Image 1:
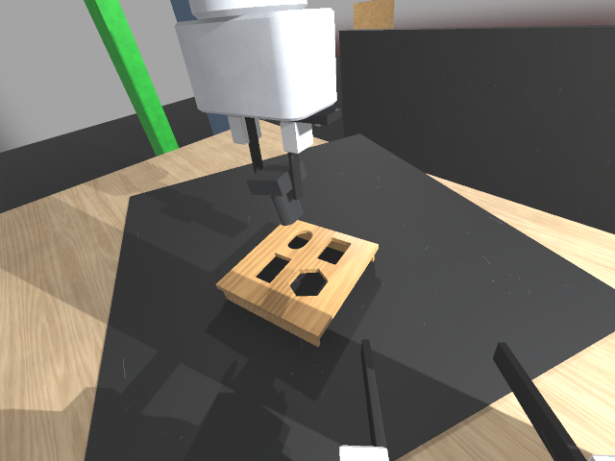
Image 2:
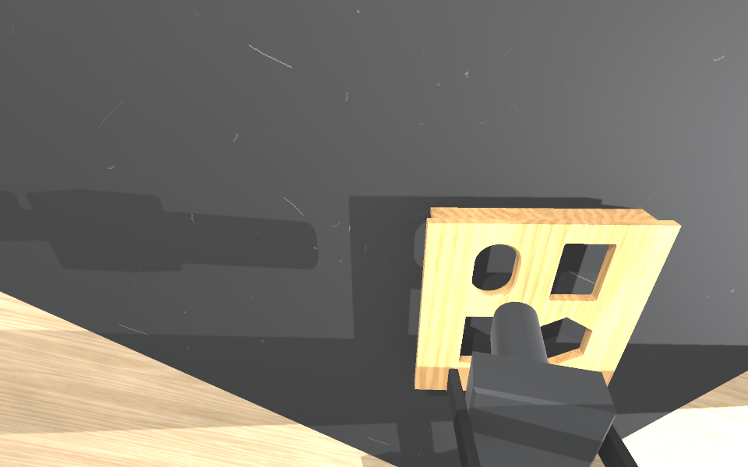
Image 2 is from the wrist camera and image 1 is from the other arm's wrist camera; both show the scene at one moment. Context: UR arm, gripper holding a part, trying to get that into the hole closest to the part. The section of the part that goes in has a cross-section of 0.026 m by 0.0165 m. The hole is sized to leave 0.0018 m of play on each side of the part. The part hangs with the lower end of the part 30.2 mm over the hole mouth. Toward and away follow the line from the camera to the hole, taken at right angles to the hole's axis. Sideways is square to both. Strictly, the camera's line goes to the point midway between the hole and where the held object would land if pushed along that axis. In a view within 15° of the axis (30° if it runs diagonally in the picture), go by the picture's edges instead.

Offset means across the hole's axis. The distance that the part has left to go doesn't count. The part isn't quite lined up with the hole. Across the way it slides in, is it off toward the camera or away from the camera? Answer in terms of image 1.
toward
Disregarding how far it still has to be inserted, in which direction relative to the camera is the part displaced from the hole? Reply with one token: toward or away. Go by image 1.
toward
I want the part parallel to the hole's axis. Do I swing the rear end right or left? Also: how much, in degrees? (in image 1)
right, 8 degrees
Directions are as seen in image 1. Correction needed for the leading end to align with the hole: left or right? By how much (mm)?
right, 3.5 mm
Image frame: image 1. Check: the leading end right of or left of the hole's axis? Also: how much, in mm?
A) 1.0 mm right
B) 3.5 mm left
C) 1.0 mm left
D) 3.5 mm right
B
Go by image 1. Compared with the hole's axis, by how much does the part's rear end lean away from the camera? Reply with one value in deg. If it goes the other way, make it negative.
+8
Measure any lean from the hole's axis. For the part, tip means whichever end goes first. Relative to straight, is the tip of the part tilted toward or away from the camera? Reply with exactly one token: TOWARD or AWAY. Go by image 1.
TOWARD
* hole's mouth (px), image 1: (299, 238)
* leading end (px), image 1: (291, 217)
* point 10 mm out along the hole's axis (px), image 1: (297, 231)
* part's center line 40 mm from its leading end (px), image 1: (277, 179)
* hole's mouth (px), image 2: (495, 272)
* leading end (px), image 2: (513, 326)
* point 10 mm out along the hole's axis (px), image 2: (501, 285)
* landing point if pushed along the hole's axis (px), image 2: (494, 281)
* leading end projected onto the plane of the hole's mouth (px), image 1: (296, 242)
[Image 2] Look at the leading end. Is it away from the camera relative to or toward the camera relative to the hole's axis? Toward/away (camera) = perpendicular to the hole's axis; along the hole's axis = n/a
away
